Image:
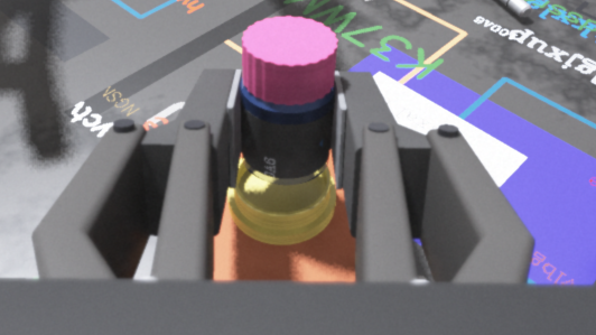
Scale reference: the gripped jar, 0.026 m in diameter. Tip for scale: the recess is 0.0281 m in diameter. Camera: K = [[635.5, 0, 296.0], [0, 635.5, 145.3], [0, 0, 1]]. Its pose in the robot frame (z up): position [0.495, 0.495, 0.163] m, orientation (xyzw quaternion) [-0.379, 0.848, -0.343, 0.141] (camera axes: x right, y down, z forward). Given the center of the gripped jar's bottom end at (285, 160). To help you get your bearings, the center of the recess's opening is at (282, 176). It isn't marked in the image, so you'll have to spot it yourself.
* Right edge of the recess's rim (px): (327, 176)
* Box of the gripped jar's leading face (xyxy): [248, 137, 321, 185]
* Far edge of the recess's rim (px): (282, 143)
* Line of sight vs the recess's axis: 41°
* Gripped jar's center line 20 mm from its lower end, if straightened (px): (286, 111)
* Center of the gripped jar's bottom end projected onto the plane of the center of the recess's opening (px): (285, 178)
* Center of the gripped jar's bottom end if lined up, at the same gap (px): (282, 157)
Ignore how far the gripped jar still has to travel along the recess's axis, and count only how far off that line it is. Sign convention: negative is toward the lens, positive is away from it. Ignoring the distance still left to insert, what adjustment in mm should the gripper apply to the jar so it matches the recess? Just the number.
1.0
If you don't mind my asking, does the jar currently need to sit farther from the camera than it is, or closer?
farther
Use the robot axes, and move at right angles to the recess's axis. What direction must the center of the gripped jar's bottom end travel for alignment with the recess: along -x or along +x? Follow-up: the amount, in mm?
1.3 mm +x
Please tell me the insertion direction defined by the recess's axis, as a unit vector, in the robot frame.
[0.00, 0.00, -1.00]
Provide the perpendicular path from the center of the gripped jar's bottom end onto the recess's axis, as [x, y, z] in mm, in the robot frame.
[1.3, 0.0, 0.0]
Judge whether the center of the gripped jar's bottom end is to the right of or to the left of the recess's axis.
Right
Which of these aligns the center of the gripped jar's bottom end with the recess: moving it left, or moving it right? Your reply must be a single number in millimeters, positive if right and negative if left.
-0.9
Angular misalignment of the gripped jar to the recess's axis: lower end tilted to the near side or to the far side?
Near side
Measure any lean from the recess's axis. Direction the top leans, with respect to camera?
Away from the camera.
